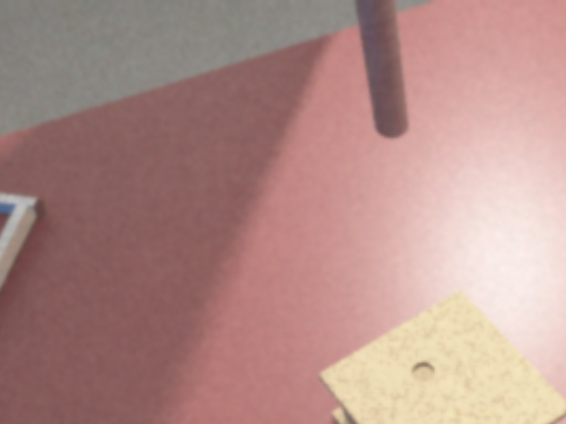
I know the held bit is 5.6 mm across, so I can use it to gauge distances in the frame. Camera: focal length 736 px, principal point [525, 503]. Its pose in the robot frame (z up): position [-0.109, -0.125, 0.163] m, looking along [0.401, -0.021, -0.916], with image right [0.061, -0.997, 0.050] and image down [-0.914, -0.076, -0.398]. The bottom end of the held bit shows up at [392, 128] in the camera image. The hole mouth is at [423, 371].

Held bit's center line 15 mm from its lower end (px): [380, 40]
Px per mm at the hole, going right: 3.9
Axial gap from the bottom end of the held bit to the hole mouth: 74.6 mm
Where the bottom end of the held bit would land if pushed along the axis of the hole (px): [425, 379]
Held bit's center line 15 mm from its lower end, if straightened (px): [380, 40]
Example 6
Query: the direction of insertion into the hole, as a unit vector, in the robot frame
[0.00, 0.00, -1.00]
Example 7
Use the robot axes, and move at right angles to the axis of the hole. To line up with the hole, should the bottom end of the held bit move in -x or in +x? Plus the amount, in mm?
+x, 2.2 mm
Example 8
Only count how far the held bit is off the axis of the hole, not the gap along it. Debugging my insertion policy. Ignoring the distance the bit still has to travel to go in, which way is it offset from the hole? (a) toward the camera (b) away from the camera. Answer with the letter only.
a
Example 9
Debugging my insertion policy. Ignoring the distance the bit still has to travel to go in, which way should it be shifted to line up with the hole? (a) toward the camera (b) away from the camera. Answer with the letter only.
b
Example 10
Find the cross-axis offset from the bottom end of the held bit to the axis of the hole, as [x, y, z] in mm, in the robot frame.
[2.2, 0.9, 0.0]
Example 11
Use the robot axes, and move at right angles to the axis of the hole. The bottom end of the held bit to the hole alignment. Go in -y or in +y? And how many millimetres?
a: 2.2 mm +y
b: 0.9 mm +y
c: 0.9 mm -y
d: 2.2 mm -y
b
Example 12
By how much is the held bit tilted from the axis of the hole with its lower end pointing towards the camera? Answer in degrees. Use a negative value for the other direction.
0.0
